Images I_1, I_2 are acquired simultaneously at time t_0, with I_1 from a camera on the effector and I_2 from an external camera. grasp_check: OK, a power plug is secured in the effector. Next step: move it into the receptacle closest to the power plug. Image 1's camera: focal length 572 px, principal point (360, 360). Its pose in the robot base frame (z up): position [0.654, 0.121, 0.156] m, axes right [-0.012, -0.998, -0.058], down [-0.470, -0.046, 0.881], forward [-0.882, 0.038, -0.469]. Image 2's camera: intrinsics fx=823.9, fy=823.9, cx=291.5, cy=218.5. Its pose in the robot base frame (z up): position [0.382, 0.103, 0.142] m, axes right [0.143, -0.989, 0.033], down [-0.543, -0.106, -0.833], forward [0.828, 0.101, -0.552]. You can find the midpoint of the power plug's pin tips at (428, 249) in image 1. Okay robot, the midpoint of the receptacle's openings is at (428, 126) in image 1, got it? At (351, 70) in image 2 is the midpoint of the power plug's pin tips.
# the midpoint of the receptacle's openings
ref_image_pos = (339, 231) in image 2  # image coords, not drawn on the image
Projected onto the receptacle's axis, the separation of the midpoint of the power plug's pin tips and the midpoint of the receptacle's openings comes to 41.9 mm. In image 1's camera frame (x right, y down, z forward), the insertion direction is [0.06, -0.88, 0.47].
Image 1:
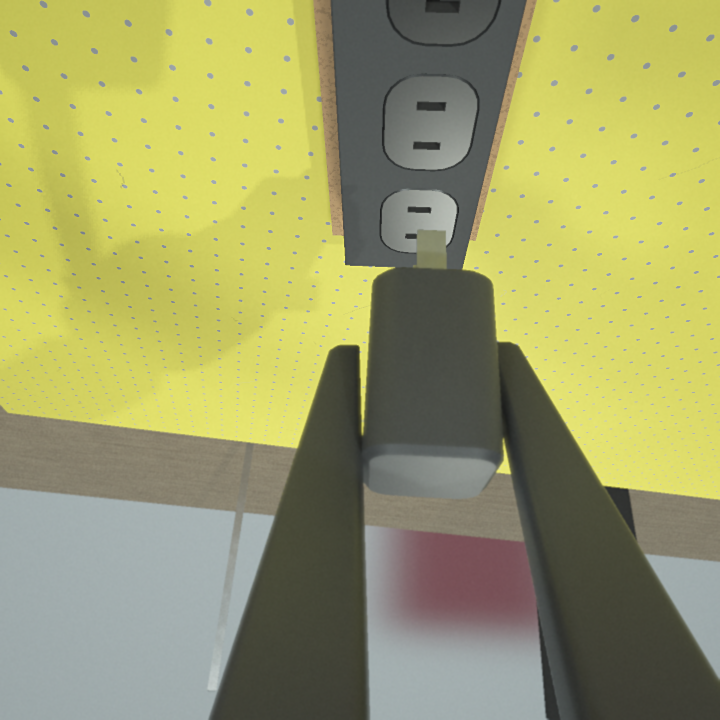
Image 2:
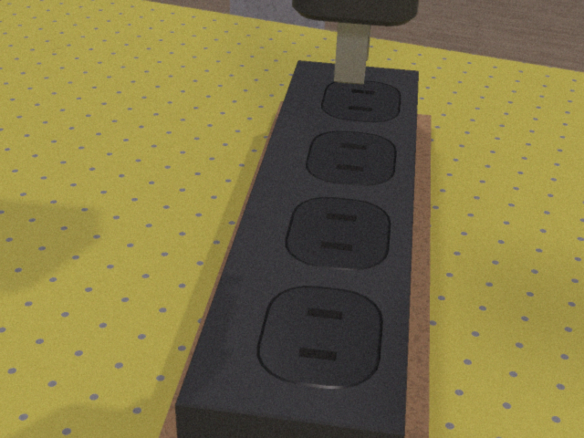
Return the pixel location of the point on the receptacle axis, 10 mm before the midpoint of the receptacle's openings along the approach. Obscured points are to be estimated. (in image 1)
(428, 153)
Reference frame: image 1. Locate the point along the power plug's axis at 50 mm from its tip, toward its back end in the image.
(427, 456)
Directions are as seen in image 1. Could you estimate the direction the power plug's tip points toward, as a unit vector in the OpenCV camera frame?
[0.06, -0.88, 0.47]
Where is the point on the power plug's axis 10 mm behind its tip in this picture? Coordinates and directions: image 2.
(355, 26)
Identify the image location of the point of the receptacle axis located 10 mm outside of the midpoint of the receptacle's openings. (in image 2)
(341, 196)
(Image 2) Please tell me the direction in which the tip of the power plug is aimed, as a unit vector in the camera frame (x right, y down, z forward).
[-0.03, 0.83, 0.55]
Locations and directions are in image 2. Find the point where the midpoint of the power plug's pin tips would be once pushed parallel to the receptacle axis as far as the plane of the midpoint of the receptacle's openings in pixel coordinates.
(339, 230)
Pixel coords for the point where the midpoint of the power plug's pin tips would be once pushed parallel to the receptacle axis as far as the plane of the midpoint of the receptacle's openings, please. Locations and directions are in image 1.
(428, 125)
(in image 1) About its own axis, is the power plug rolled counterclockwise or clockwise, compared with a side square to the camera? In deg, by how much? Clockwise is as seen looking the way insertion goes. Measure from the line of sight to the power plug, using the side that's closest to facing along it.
clockwise, 5.2 degrees
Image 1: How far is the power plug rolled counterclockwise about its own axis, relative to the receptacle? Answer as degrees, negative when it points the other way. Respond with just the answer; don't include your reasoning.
0.0
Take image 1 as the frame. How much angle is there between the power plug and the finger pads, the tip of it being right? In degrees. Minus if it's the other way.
4.6
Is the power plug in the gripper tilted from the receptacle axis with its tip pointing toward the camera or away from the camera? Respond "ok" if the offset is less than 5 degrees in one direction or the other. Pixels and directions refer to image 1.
ok
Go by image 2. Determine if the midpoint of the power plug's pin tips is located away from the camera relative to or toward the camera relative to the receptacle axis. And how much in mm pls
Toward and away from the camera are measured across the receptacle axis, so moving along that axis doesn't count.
away, 0.5 mm
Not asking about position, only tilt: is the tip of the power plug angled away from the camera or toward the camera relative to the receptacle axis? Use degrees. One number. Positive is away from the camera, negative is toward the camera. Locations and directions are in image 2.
0.1
